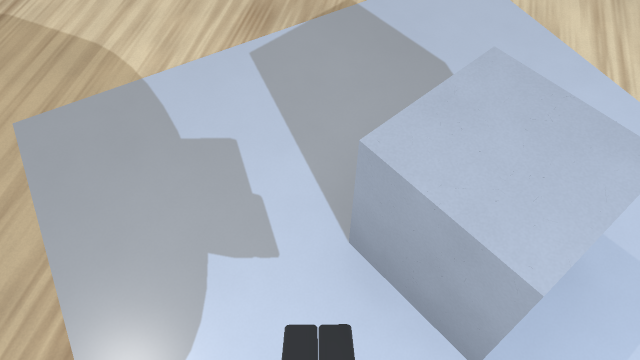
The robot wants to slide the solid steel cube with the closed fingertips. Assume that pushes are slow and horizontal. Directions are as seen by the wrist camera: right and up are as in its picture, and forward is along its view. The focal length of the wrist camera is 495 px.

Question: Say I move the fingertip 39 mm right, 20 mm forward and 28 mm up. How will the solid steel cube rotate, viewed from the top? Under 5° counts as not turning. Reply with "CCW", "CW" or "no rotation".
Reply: no rotation

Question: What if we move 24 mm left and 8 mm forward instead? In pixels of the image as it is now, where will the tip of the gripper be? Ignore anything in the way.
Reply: (232, 336)

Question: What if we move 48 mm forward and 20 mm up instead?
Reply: (318, 245)

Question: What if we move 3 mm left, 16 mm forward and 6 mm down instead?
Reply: (307, 349)

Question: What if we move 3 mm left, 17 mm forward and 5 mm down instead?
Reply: (309, 342)

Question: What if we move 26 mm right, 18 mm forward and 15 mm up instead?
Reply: (406, 274)
